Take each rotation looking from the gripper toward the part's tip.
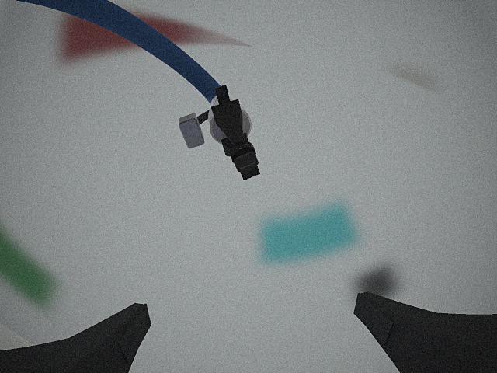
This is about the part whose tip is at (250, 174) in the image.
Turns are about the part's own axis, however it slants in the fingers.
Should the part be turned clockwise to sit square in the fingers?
No

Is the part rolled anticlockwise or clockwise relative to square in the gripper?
Clockwise

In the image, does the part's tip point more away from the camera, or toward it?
Toward
